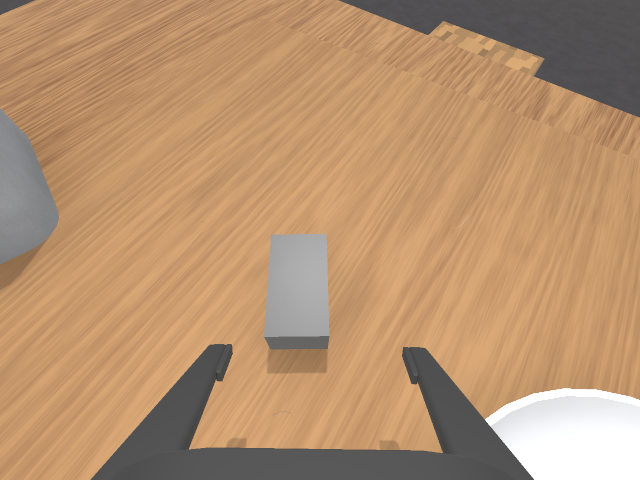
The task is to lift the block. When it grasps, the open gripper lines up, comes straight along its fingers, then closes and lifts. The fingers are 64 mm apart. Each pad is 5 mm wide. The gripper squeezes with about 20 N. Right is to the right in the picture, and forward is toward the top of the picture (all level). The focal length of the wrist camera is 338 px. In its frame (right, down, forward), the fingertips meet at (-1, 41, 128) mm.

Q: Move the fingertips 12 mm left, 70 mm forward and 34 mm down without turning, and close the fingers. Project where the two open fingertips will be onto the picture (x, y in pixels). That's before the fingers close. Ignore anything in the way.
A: (240, 235) and (353, 237)

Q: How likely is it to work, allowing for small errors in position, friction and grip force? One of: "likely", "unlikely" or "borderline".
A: borderline
